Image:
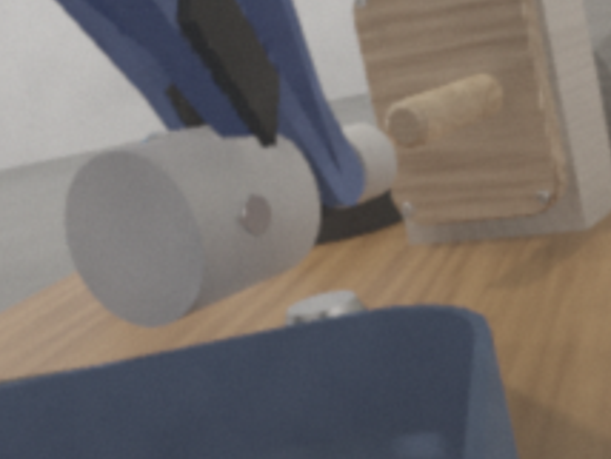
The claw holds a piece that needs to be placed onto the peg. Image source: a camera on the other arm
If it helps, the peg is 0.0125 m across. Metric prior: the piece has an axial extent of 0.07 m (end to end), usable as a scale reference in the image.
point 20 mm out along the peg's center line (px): [359, 142]
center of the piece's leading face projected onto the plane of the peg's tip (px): [408, 142]

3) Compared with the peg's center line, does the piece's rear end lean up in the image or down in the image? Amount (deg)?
up, 2.2°

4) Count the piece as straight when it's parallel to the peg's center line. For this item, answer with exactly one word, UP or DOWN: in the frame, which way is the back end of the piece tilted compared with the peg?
UP
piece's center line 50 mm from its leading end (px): [211, 213]
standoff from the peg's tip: 19.3 mm

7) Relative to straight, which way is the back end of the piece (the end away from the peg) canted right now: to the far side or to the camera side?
Far side

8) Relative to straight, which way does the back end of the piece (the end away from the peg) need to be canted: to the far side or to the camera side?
Camera side
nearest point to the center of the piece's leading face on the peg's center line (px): [360, 142]

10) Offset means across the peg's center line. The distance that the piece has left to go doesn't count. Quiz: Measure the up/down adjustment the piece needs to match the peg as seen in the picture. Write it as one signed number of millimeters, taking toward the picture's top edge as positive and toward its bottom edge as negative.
+4.4 mm

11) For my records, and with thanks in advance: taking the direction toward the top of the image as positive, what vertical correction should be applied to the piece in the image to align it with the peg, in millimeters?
+4.4 mm
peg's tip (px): [404, 125]
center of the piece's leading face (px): [366, 160]
